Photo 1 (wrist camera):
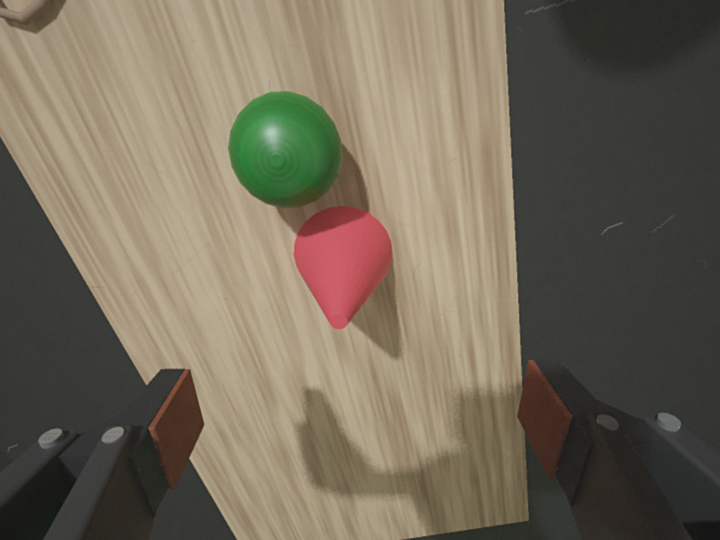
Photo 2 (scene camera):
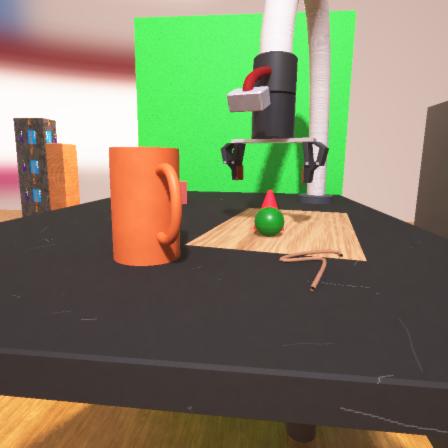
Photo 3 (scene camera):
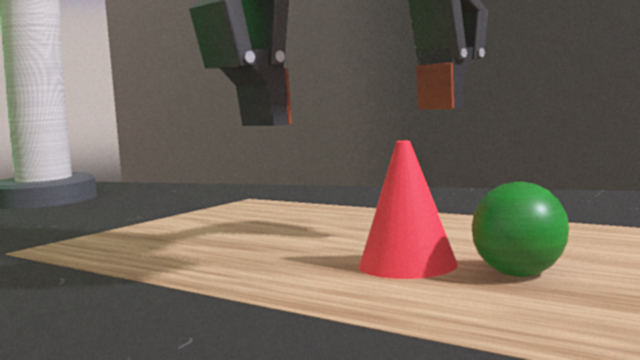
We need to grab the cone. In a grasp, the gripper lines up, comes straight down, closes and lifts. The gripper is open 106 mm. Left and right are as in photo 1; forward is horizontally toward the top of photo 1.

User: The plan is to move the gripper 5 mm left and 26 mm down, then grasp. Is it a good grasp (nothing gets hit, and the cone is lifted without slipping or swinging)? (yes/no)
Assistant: no

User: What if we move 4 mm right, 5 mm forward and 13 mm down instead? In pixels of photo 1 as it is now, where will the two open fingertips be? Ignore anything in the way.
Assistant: [219, 359] and [519, 352]
